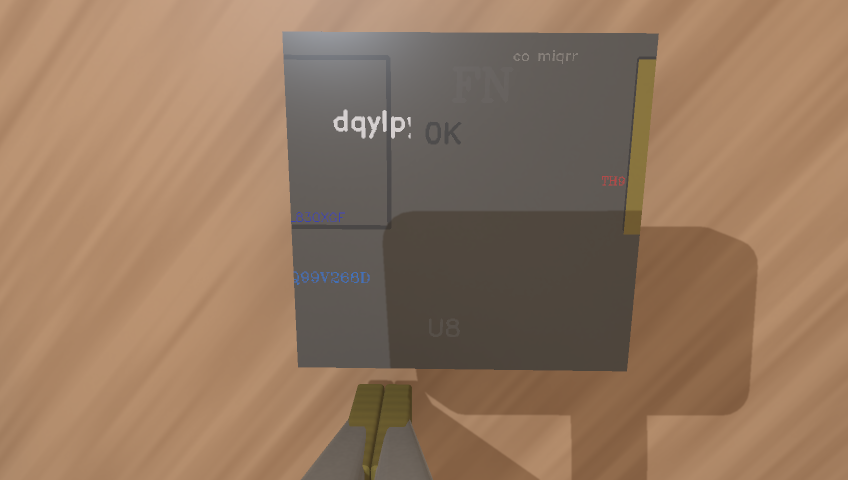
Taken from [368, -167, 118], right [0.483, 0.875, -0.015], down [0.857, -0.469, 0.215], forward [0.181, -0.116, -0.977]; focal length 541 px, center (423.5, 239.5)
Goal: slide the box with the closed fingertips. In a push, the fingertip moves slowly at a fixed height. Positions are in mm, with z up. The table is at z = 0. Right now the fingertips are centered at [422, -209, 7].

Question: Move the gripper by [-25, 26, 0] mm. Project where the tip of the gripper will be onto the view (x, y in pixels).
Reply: [434, 278]

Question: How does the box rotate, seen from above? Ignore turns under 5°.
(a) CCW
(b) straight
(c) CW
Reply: b

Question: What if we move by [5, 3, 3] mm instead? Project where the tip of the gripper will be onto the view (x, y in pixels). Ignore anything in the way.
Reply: [406, 441]
